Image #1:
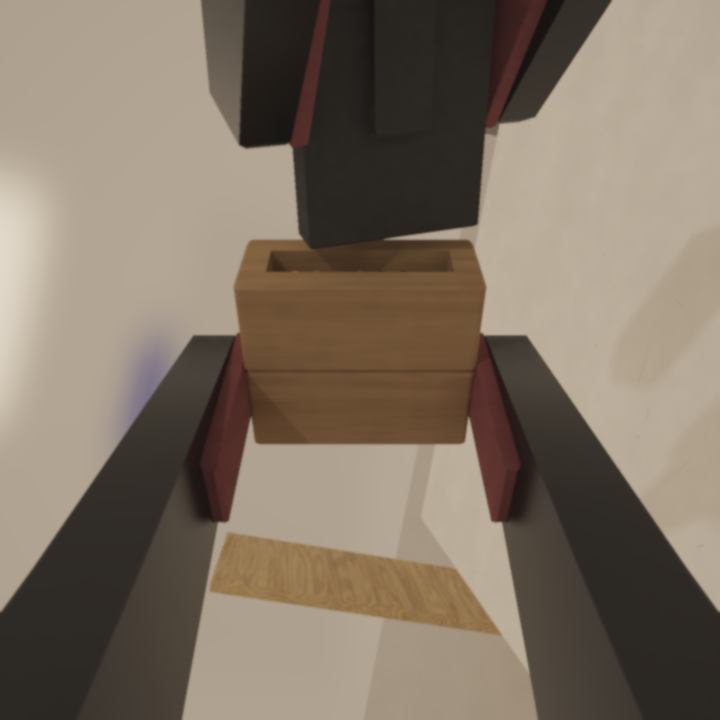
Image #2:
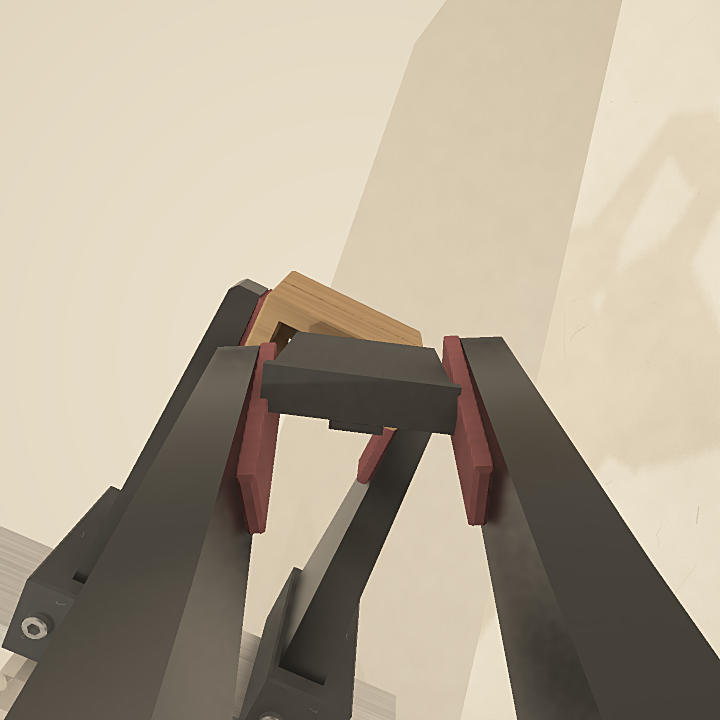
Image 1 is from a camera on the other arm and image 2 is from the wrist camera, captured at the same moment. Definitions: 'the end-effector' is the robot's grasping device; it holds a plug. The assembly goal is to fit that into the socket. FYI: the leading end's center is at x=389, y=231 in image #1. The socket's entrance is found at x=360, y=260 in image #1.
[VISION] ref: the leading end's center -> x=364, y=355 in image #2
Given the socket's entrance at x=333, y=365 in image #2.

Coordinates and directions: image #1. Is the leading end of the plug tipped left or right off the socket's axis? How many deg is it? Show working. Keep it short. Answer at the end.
Leading end at x=389, y=231
20 mm back along its center line: x=389, y=39
If it were straight, that would be at x=394, y=42
The difference has a component of 4.7 px left
At about 10.1 px/mm, that's 4.7 / 10.1 = 0.5 mm
Its tail end leans asin(0.5 / 20) = 1° that way, so its leading end points right
Answer: right, 1°
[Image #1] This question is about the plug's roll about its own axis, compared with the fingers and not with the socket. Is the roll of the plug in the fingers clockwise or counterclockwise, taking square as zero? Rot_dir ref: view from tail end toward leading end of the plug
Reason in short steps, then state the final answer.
Across its leading end, its midline runs from x=304, y=243 to x=468, y=220
Square in the fingers, that would run from x=309, y=247 to x=461, y=216
So it's rolled about 9° clockwise
Answer: clockwise
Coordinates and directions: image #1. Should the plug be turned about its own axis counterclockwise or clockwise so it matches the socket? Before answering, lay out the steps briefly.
Across its leading end, its midline runs from x=304, y=243 to x=468, y=220
Matched to the socket, that would run from x=301, y=233 to x=477, y=229
So it's rolled about 19° counterclockwise
Answer: clockwise
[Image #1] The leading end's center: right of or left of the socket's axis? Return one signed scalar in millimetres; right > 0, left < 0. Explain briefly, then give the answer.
Leading end at x=389, y=231, socket at x=360, y=260
Gap along the axis ≈ 1.8 mm
Pushed straight in, it lands at x=388, y=245
Its miss has a component of 28.6 px right
Scale that way ≈ 8.62 px/mm
Offset = 28.6 / 8.62 = 3.3 mm
Answer: 3.3
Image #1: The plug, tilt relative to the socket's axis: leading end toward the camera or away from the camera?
toward
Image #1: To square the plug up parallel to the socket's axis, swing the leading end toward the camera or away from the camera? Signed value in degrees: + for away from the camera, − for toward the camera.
5
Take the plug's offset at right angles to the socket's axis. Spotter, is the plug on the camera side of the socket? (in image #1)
No
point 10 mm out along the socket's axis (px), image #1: x=360, y=174
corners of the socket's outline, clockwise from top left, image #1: x=271, y=250, x=448, y=250, x=454, y=272, x=265, y=272
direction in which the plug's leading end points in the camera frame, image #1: [0.02, 0.86, 0.52]
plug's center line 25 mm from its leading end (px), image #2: x=359, y=398
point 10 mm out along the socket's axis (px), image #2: x=326, y=386
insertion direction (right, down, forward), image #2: [0.05, -0.29, 0.96]
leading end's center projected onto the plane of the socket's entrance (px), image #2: x=364, y=352
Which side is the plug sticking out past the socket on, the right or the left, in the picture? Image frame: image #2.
right
